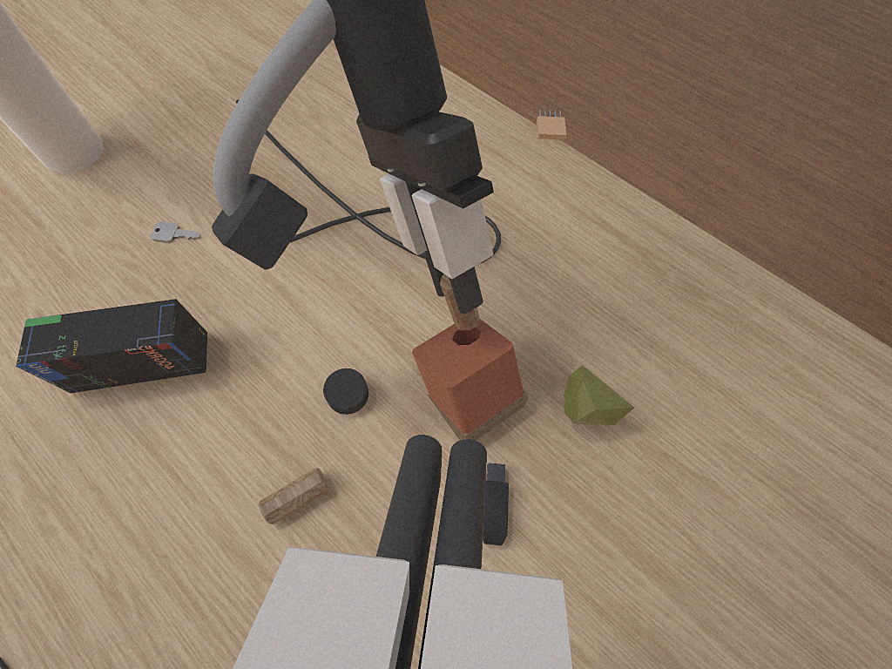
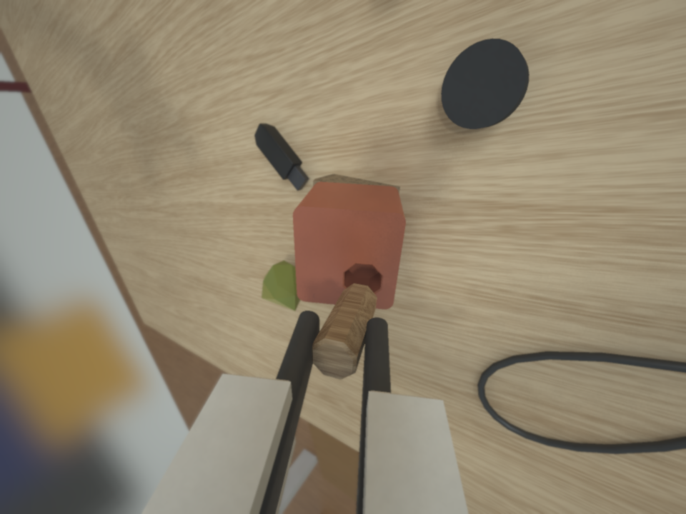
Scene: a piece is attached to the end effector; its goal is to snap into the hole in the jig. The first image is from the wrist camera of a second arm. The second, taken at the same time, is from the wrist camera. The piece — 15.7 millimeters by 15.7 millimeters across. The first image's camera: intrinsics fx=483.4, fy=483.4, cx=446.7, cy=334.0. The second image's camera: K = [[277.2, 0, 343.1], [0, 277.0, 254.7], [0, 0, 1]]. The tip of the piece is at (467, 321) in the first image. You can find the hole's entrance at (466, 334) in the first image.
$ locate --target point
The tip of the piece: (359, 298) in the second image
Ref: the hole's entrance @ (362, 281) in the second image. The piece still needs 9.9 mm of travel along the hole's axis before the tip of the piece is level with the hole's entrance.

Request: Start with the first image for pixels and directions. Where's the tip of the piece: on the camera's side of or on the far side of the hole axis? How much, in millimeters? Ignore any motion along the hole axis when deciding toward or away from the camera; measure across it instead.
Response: 0.7 mm to the far side
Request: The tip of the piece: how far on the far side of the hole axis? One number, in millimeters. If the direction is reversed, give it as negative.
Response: 0.7
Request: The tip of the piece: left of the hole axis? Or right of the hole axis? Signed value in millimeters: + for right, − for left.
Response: 3.2
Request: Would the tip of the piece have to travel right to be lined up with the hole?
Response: No
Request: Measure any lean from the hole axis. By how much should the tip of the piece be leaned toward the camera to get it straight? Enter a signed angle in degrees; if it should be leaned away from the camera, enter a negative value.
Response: 11°
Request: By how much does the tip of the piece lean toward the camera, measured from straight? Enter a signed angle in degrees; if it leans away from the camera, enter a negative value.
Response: -11°
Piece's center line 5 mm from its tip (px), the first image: (465, 316)
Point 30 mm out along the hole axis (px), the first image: (455, 299)
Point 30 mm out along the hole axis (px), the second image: (359, 323)
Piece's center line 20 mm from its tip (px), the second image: (348, 323)
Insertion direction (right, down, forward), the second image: [0.11, -0.47, 0.88]
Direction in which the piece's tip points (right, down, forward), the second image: [0.27, -0.36, 0.89]
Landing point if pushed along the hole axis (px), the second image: (360, 286)
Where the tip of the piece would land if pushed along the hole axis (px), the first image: (470, 332)
